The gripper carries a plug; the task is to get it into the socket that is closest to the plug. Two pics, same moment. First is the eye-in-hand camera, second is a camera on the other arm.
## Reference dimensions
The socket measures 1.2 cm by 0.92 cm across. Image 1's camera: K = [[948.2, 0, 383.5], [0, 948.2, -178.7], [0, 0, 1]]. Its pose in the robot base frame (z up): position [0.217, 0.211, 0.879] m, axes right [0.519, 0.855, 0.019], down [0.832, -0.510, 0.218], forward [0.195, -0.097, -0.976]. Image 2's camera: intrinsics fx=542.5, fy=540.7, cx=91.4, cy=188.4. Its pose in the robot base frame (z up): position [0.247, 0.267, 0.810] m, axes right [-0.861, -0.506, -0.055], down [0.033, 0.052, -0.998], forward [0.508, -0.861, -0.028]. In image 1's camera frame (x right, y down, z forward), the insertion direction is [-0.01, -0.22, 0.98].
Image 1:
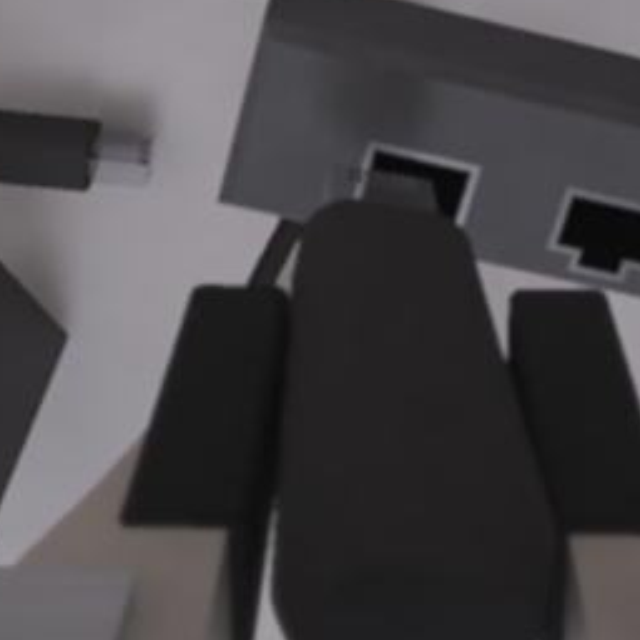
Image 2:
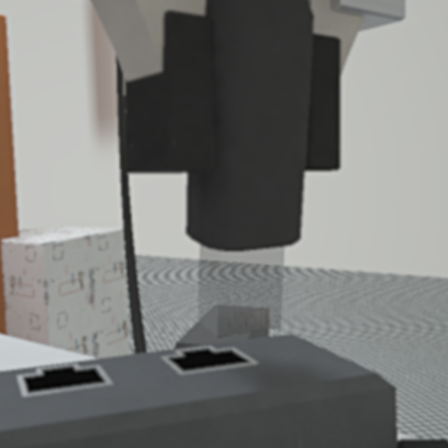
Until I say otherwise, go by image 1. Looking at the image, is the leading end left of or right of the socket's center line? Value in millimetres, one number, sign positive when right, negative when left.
-5

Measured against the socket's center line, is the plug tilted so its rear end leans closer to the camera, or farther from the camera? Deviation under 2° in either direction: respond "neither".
closer

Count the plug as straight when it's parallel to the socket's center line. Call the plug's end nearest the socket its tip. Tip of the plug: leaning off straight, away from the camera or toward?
Away

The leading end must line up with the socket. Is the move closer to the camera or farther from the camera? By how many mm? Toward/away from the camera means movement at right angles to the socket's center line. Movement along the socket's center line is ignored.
2 mm farther

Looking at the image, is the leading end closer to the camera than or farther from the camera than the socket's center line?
closer

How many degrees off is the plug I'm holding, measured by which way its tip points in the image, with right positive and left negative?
-3°
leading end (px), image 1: (374, 198)
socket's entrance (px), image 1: (415, 185)
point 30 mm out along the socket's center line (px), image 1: (430, 385)
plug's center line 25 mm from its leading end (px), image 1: (388, 330)
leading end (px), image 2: (238, 324)
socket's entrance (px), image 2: (208, 360)
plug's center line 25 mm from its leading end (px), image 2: (243, 177)
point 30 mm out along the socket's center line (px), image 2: (201, 180)
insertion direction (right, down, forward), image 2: [0.05, 1.00, 0.03]
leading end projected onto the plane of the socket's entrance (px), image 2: (239, 357)
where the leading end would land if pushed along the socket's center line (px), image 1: (374, 170)

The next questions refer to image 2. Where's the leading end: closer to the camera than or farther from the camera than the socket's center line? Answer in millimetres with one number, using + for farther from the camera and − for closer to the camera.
2

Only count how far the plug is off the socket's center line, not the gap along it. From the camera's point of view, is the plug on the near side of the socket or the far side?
The far side.

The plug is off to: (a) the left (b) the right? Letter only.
b

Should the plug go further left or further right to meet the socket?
left
